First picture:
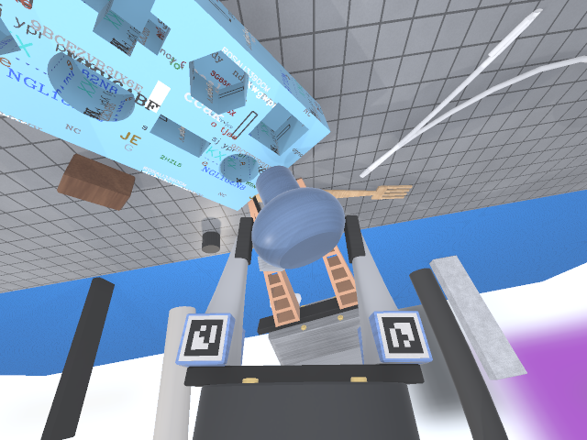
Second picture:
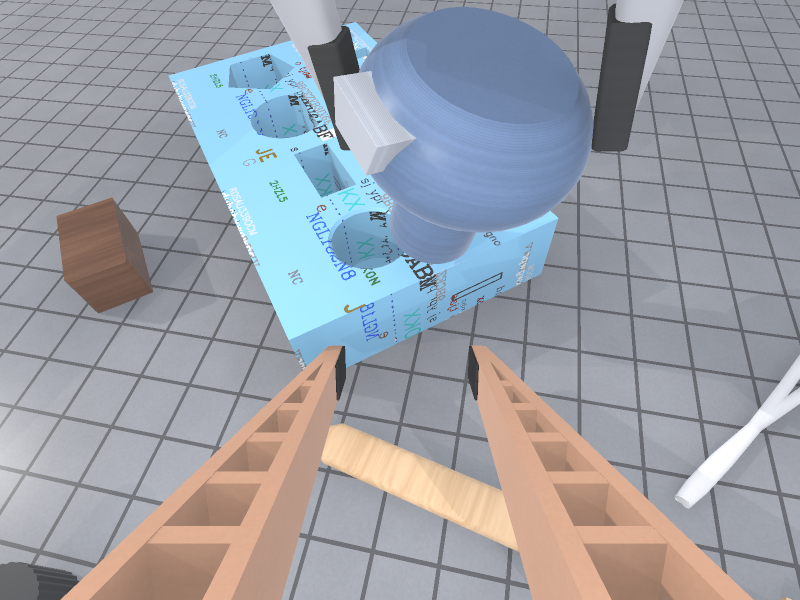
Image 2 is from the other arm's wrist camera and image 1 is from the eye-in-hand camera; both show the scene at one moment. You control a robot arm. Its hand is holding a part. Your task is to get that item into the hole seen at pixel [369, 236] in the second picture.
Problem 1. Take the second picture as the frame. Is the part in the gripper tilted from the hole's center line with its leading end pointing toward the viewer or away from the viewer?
Away
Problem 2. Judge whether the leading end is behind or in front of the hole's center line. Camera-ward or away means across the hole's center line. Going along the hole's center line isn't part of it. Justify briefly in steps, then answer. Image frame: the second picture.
The second picture: leading end at (429, 230), hole at (369, 236)
The first picture: leading end at (273, 179), hole at (240, 170)
Let g be the gap along the axis, d the offset away from the second picture's camera, and s the offset to the right in the second picture
s ≈ 18.6 mm
In the second picture it looks -0.7 mm out along the axis: 0.69 g + 0.72 d - 0.06 s = -0.7
In the first picture it looks 6.2 mm out along the axis: 0.68 g - 0.65 d - 0.33 s = 6.2
Solving: g = 9.8 mm, d = -8.8 mm
=> In front
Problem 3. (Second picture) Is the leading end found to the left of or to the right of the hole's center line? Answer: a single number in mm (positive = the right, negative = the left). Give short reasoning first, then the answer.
Leading end at (429, 230), hole at (369, 236)
Gap along the axis ≈ 9.9 mm
Pushed straight in, it lands at (429, 252)
Its miss has a component of 58.7 px to the right
Scale that way ≈ 3.16 px/mm
Offset = 58.7 / 3.16 = 18.6 mm
=> 18.6
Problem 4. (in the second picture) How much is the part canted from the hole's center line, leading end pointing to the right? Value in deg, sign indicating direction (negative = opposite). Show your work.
Leading end at (429, 230)
50 mm back along its center line: (486, 82)
If it were straight, that would be at (430, 63)
The difference has a component of 52.9 px to the right
At about 4.84 px/mm, that's 52.9 / 4.84 = 10.9 mm
Its back end leans asin(10.9 / 50) = 13° that way, so its leading end points to the left
=> -13
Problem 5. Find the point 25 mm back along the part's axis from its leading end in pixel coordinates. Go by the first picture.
(288, 209)
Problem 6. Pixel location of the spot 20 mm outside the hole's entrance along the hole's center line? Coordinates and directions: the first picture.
(241, 193)
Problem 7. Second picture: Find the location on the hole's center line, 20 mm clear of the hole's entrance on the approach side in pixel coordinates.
(362, 188)
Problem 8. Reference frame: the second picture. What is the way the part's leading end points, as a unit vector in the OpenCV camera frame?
[-0.19, 0.48, 0.85]
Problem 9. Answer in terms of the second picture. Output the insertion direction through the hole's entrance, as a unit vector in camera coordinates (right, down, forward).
[0.04, 0.58, 0.81]
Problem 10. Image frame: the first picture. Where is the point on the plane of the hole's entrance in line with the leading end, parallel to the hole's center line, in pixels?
(271, 169)
